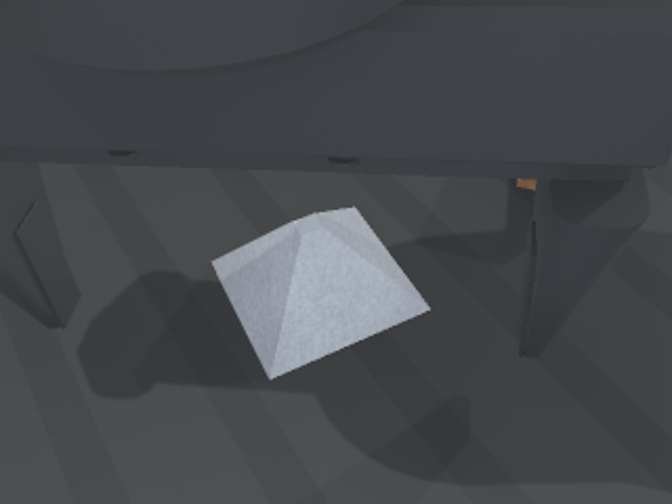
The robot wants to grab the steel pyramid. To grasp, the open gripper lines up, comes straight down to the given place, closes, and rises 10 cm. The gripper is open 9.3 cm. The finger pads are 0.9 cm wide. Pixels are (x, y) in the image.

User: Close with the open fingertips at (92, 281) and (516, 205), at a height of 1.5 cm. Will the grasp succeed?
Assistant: No
